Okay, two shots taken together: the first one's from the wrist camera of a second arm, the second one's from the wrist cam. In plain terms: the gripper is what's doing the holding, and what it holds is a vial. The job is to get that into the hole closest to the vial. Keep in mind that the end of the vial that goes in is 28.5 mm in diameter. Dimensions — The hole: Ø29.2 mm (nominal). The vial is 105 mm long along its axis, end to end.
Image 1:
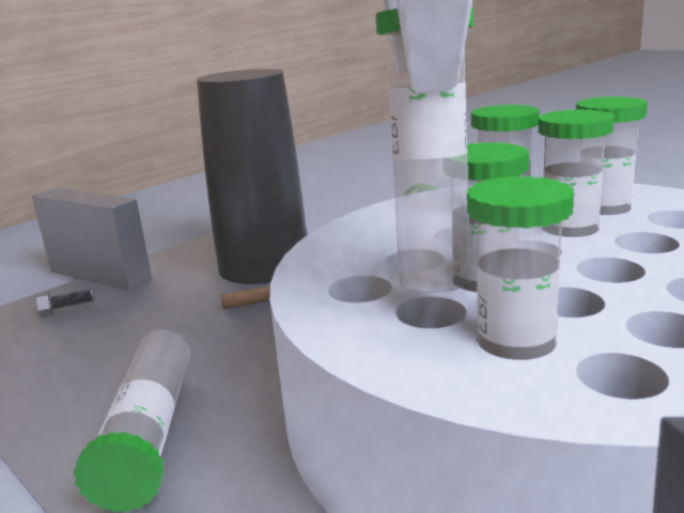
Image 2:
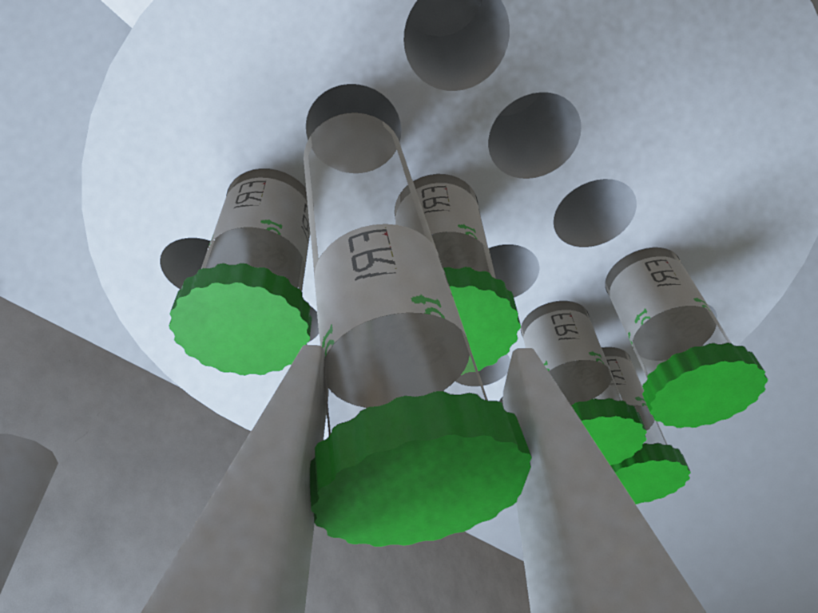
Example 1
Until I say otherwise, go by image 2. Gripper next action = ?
Swing the vial's rear end 7.6° left, pivoting on its tip. Shift the vial 1.9 mm towards the camera. Then guide it straight in.
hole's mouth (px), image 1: (430, 311)
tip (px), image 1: (434, 283)
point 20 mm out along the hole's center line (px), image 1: (429, 267)
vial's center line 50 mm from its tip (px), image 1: (429, 159)
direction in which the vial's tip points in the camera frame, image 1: [0.07, 0.97, 0.25]
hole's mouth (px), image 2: (353, 131)
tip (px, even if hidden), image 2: (353, 158)
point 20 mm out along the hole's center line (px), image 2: (352, 164)
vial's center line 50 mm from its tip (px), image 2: (377, 270)
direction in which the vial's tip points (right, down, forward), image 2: [-0.18, -0.70, 0.69]
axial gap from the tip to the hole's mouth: 12.9 mm
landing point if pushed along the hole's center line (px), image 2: (354, 137)
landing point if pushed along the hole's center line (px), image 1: (435, 311)

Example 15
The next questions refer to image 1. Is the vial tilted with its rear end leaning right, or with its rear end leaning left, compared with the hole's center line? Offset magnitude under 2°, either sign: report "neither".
neither
